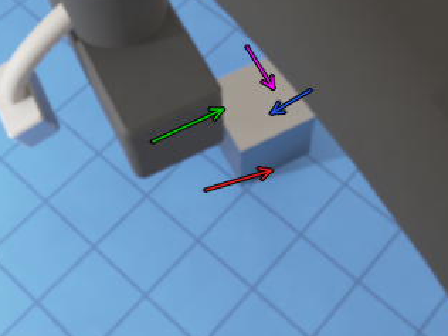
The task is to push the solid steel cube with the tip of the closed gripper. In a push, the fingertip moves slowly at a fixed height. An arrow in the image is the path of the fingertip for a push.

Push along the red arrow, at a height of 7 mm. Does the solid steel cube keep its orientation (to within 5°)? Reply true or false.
false
